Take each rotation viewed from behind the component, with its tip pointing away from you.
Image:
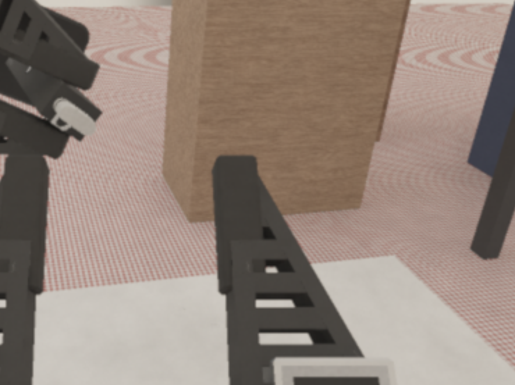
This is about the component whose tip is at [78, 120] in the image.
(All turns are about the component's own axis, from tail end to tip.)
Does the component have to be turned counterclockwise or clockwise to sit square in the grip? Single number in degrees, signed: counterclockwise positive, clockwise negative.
-14

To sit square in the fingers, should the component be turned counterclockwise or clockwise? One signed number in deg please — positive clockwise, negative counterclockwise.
14
